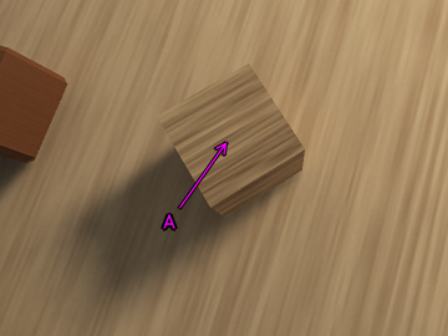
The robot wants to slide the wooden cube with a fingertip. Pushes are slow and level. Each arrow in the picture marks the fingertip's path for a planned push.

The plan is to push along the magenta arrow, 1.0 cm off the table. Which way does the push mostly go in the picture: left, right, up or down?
up

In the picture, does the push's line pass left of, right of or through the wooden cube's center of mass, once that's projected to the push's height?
Left of it

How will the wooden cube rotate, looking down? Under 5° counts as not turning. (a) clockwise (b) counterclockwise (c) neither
a
